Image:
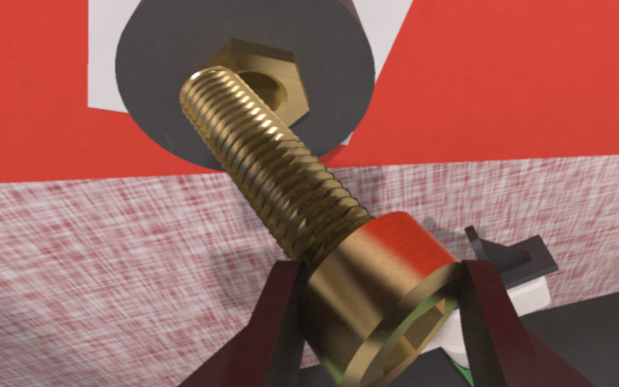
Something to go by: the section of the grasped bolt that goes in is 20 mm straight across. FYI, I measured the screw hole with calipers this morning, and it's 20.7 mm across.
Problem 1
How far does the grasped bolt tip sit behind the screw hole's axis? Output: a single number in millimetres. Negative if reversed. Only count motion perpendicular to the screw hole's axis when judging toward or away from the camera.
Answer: -4.5

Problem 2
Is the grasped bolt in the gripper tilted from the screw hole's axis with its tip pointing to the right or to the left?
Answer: left

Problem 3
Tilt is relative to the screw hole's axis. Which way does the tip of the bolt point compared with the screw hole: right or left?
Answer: Left

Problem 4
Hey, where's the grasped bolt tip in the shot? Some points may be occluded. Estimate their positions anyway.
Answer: (210, 92)

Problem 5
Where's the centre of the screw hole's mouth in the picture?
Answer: (251, 99)

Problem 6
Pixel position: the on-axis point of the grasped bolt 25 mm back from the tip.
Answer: (245, 135)

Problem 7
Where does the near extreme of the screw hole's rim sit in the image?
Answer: (255, 75)

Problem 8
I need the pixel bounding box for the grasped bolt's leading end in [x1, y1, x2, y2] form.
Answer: [180, 67, 237, 116]

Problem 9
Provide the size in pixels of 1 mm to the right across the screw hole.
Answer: 3.0

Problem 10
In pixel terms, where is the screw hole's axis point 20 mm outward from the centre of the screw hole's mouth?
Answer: (249, 139)

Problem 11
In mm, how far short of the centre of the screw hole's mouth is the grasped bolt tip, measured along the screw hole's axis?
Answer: 4.5 mm

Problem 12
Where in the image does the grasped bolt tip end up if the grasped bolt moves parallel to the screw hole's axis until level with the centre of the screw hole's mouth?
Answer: (211, 84)
